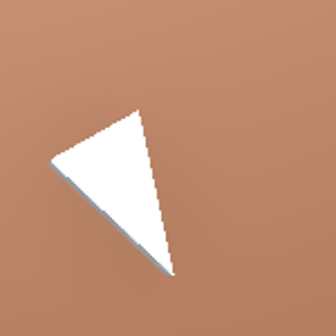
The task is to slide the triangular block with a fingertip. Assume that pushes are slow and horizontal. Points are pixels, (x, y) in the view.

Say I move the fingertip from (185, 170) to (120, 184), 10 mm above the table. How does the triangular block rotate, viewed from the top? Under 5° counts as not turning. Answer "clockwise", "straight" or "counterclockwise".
straight
